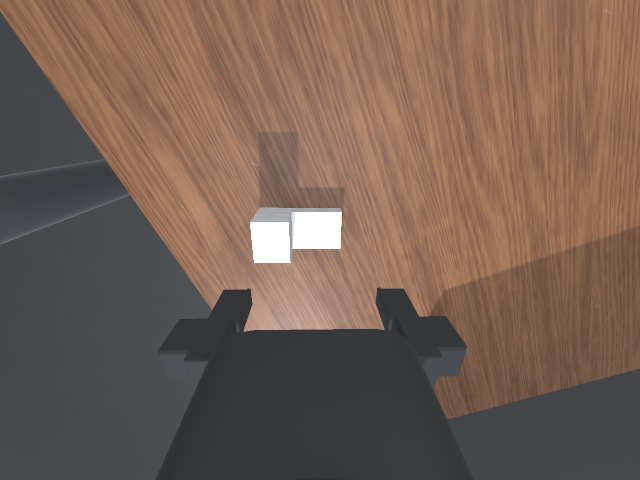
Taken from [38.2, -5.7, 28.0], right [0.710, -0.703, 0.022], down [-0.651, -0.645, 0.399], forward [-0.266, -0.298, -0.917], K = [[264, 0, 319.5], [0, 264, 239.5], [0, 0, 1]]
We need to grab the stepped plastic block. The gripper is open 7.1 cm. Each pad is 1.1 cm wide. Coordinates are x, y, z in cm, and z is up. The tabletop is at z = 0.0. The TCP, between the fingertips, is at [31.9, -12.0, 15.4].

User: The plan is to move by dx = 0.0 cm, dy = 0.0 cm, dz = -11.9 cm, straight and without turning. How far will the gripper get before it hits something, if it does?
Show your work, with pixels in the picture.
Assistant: Path of the gripper's tip: [314, 295] to [314, 223]
Height above the table: 15.4 cm to 3.5 cm
After 10.7 cm, a finger hits the stepped plastic block at [262, 232].
Answer: About 10.7 cm
